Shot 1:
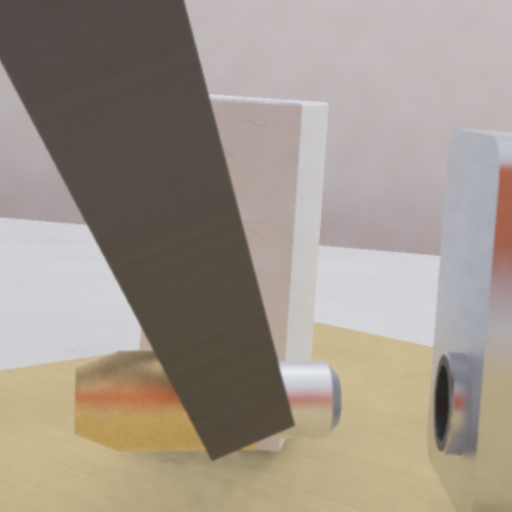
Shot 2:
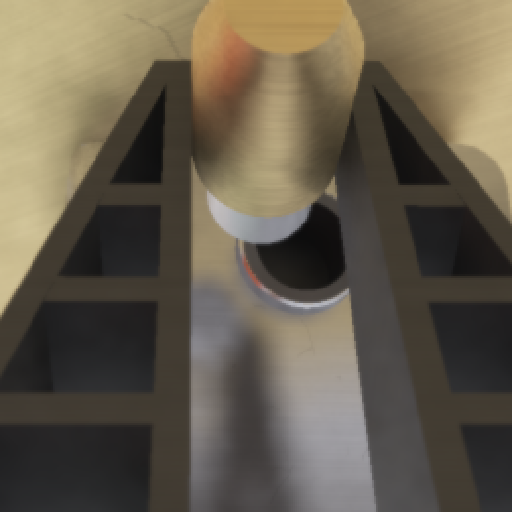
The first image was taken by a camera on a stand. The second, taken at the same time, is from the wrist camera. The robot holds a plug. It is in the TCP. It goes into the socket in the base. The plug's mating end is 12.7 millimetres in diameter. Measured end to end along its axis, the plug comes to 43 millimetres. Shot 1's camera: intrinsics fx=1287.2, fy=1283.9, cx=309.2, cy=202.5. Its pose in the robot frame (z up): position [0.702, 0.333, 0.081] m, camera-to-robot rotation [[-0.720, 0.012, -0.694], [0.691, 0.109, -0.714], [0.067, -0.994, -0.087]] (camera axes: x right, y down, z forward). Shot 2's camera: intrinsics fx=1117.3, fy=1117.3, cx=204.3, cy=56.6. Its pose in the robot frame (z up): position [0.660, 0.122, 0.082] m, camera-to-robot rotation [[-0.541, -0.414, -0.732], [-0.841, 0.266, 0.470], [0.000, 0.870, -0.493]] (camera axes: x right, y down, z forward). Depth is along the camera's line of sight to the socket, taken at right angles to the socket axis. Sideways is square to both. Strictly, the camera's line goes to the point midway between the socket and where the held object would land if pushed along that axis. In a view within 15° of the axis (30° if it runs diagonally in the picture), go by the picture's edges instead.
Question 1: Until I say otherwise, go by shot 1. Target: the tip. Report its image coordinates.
[336, 399]
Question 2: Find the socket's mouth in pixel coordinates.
[442, 402]
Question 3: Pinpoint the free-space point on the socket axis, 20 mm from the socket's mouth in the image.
[329, 397]
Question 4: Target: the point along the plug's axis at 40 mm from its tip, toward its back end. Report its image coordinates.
[95, 400]
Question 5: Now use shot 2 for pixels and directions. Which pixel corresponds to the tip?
[258, 200]
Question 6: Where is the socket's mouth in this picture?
[303, 243]
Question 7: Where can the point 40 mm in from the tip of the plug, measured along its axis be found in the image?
[281, 22]
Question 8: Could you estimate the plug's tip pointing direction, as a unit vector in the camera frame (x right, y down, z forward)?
[-0.01, 0.52, 0.86]
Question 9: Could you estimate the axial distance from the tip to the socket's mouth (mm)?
19.9 mm
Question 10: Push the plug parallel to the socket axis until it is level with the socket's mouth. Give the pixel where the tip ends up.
[234, 254]
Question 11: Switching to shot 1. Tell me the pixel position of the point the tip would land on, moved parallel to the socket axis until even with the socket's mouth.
[452, 405]
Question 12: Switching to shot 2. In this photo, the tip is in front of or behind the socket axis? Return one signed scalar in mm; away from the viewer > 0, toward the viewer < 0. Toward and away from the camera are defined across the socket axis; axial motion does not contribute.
-6.4
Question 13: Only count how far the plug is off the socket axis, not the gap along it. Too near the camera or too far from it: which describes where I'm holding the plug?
Too near the camera.
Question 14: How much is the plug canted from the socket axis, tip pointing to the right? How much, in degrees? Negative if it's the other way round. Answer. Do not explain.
7
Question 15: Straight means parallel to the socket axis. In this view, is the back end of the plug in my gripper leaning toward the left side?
Yes
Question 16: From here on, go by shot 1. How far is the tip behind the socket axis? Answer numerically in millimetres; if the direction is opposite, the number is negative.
-10.0
